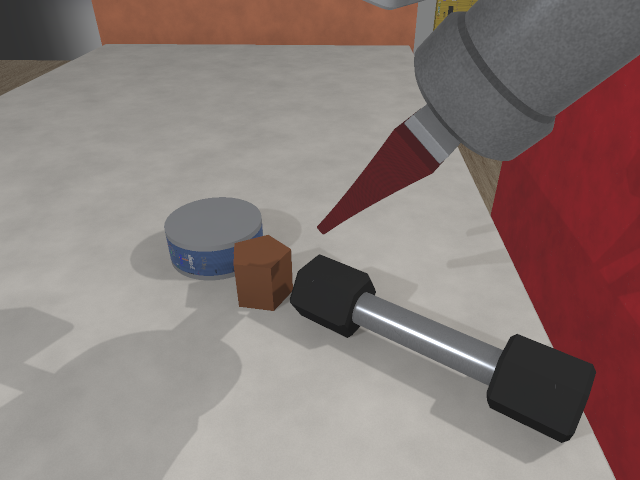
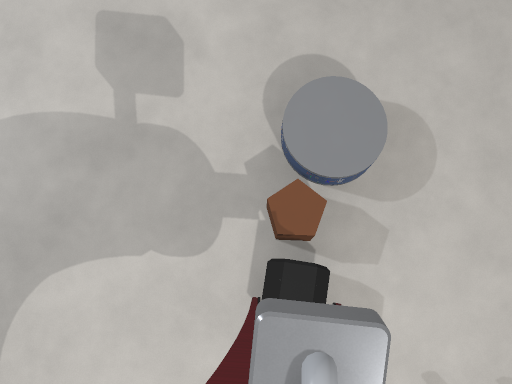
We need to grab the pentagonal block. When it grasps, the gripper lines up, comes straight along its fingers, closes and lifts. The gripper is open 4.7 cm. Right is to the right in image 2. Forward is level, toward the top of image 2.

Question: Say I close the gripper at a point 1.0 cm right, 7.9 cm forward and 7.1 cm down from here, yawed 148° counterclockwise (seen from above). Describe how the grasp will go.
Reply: It's held firmly, and lifts cleanly.
